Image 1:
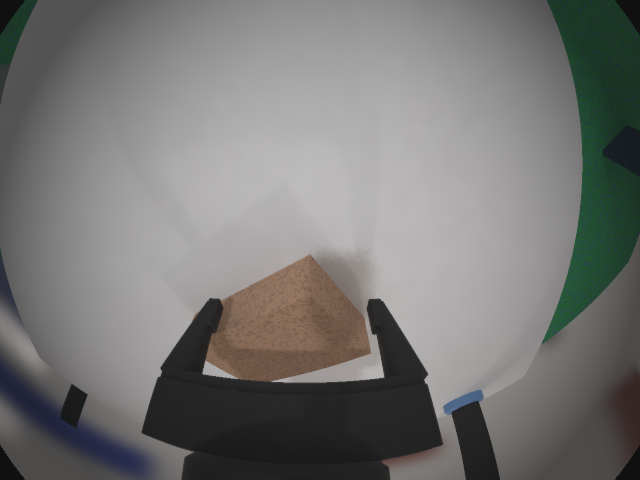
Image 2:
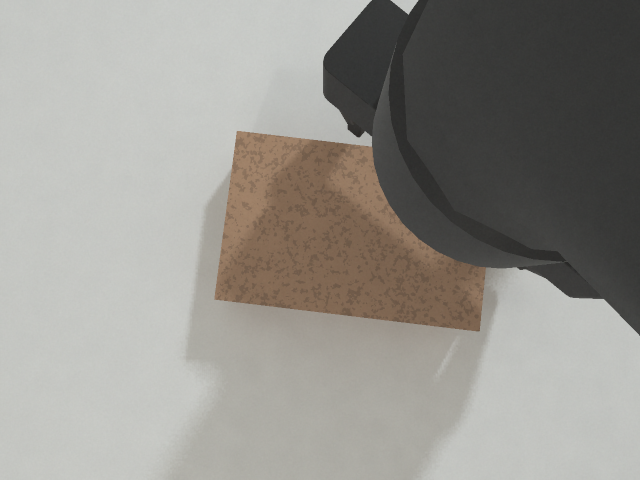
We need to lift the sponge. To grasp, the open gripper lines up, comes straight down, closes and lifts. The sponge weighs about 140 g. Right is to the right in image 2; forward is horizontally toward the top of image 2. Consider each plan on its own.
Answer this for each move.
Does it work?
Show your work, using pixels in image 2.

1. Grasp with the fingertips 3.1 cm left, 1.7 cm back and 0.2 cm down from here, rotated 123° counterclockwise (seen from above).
Open fingertips: (348, 328) and (371, 139)
Their height above the table: 1.5 cm
Way in: clear.
The fingers overlap it by 1.3 cm from their tips.
Width at the pads: 6.4 cm
Once gripped, the pads press on it head-on.
Weight: about 140 g
Center of mass: (354, 233), 0.2 cm horizontally from the middle of where it's gripped
The pads can hold that.
Answer: Yes

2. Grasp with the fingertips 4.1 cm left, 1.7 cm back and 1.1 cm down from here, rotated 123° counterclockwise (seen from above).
Open fingertips: (323, 326) and (345, 145)
Their height above the table: 0.6 cm
Way in: clear.
The fingers overlap it by 2.1 cm from their tips.
Width at the pads: 6.4 cm
Once gripped, the pads press on it head-on.
Weight: about 140 g
Center of mass: (354, 233), 0.8 cm horizontally from the middle of where it's gripped
The pads can hold that.
Answer: Yes

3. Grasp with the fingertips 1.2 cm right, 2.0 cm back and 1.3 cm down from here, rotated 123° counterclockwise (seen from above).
Open fingertips: (453, 334) and (472, 153)
Their height above the table: 0.4 cm
Way in: clear.
The fingers overlap it by 2.3 cm from their tips.
Width at the pads: 6.4 cm
Once gripped, the pads press on it head-on.
Weight: about 140 g
Center of mass: (354, 233), 4.6 cm horizontally from the middle of where it's gripped
The pads can hold that.
Answer: Yes

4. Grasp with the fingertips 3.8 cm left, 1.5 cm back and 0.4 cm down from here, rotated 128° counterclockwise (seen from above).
Open fingertips: (340, 325) and (346, 137)
Their height above the table: 1.3 cm
Way in: clear.
The fingers overlap it by 1.5 cm from their tips.
Width at the pads: 6.4 cm
Once gripped, the pads press on it about 5° from head-on.
Weight: about 140 g
Center of mass: (354, 233), 0.5 cm horizontally from the middle of where it's gripped
The pads can hold that.
Answer: Yes

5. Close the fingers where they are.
Open fingertips: (365, 130) and (514, 252)
Their height above the table: 1.7 cm
Way in: clear.
The fingers overlap it by 1.1 cm from their tips.
They meet a corner or a slope.
That's too steep for friction to hold.
Answer: No

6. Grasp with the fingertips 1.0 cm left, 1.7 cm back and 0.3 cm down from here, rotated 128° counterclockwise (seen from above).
Open fingertips: (410, 330) and (415, 142)
Their height above the table: 1.4 cm
Way in: clear.
The fingers overlap it by 1.4 cm from their tips.
Width at the pads: 6.4 cm
Once gripped, the pads press on it head-on.
Weight: about 140 g
Center of mass: (354, 233), 2.4 cm horizontally from the middle of where it's gripped
The pads can hold that.
Answer: Yes
